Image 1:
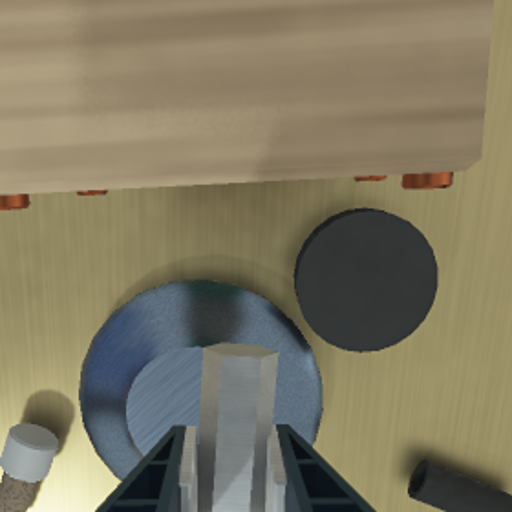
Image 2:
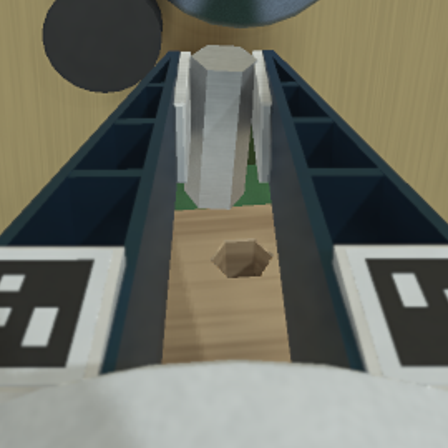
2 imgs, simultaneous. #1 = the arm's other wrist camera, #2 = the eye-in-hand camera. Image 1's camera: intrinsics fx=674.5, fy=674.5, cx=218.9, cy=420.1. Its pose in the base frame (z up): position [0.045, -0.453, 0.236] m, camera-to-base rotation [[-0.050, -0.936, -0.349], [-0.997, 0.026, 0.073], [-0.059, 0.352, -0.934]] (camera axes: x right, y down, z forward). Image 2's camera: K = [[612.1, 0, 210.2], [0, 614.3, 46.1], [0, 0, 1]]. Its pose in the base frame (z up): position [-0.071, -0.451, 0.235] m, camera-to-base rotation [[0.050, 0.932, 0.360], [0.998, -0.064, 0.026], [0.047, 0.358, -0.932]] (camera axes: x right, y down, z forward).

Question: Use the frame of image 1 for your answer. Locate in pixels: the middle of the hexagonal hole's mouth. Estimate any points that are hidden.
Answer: [200, 180]
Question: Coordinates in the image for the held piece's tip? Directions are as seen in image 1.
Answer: [240, 349]
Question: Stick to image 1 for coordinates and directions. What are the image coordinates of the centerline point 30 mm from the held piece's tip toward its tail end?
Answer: [230, 497]
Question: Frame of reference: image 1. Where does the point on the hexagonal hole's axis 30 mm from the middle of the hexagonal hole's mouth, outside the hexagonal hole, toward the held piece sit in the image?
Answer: [209, 335]
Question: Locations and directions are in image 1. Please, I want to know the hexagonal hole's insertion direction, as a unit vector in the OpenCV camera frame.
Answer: [-0.05, -0.94, -0.35]
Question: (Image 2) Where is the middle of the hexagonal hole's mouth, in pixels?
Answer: [242, 257]
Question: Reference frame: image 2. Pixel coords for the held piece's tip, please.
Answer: [214, 191]
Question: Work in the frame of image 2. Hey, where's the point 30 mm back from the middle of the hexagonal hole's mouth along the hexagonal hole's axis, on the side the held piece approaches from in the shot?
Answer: [238, 161]
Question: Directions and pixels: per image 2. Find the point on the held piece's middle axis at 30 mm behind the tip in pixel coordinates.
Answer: [222, 78]
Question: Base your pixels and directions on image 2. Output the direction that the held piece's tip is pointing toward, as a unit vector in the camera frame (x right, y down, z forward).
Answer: [-0.06, 0.91, 0.42]
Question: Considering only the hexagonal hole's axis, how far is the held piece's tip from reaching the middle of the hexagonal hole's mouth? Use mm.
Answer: 30 mm
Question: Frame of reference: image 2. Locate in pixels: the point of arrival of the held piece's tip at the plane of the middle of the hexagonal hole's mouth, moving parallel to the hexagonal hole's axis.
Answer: [219, 292]
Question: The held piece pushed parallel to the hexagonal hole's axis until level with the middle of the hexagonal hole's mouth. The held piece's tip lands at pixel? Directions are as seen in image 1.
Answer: [234, 179]
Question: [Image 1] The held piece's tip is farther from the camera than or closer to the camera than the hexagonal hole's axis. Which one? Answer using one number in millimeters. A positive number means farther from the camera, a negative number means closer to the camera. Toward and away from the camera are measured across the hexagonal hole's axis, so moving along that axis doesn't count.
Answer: -13
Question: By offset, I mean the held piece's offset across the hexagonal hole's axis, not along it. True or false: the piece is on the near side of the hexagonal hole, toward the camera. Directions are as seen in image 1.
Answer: True
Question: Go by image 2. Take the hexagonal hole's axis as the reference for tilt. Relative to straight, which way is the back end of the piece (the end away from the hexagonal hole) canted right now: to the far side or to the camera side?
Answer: Camera side
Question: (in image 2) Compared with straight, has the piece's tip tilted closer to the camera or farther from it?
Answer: Farther from the camera.
